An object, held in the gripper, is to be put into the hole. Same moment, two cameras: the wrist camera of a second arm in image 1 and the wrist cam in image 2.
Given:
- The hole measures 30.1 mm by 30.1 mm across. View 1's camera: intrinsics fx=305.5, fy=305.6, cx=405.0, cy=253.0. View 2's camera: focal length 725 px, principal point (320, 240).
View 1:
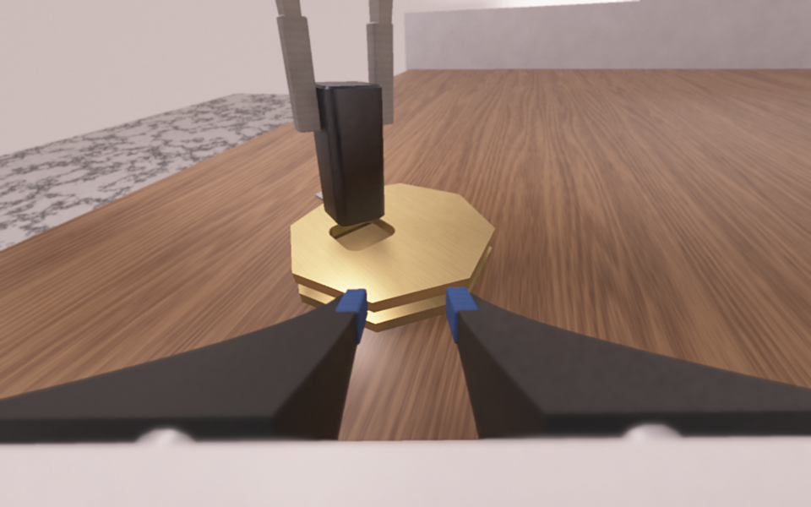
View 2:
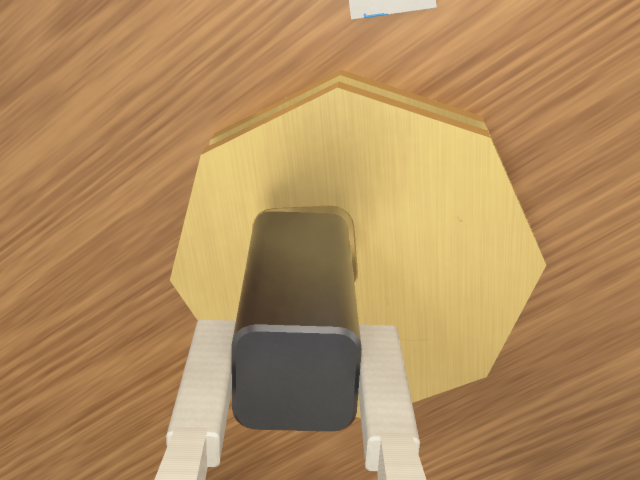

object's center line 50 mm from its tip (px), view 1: (346, 113)

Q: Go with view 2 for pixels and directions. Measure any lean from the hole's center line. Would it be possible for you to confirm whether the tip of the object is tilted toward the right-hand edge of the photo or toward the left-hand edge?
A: It is tilted toward the left-hand edge.
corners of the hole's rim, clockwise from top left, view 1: (324, 230), (368, 211), (399, 231), (353, 253)
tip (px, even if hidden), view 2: (299, 254)
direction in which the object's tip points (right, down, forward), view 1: [-0.02, 0.84, 0.54]

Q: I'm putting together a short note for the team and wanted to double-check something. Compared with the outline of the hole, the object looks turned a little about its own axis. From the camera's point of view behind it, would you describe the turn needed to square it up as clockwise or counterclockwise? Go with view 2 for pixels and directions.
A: Counterclockwise

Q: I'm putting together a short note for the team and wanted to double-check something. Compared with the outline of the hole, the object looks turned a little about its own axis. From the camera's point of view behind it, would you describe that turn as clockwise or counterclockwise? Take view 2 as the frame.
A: Clockwise
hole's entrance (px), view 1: (361, 230)
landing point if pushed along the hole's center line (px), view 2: (303, 239)
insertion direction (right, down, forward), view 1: [0.04, 0.80, 0.61]
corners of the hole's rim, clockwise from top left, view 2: (250, 210), (351, 205), (358, 293), (263, 296)
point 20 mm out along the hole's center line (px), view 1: (357, 198)
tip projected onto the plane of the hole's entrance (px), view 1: (356, 227)
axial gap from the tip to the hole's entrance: 9.4 mm
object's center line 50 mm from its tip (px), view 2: (296, 350)
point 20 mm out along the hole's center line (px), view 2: (298, 286)

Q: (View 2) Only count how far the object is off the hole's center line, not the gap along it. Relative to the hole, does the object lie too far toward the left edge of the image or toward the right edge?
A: It lies too far toward the left edge.

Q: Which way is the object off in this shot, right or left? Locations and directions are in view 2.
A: It's off to the left.

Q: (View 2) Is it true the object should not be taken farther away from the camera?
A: No

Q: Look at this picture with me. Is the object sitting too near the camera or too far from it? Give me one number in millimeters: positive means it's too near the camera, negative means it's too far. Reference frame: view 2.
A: +4.4 mm

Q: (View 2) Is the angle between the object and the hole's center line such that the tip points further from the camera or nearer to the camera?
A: further

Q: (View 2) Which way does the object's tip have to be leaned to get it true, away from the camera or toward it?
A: Toward
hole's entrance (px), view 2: (305, 252)
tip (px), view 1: (354, 213)

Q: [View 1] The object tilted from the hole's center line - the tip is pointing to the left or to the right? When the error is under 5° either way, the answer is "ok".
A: ok

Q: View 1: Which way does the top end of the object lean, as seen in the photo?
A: Right
